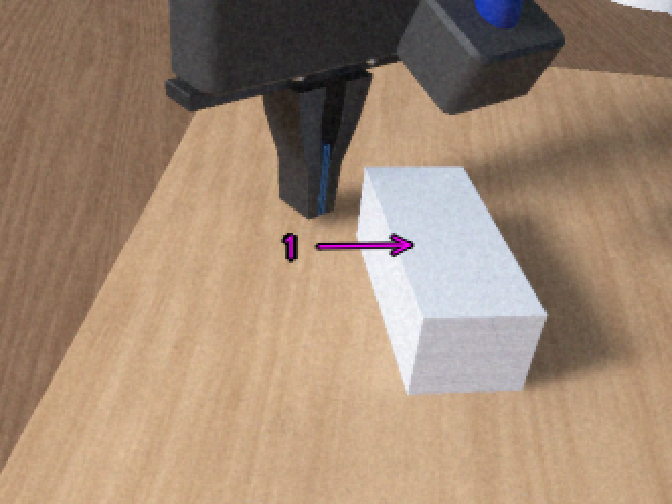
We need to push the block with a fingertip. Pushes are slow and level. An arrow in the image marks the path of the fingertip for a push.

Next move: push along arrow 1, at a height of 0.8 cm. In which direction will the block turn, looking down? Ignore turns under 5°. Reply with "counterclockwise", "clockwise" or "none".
clockwise

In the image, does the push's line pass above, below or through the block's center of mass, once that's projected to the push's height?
Above it

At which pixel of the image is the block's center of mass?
(437, 269)

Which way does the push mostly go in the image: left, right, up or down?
right

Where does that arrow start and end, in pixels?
From (318, 246) to (409, 244)
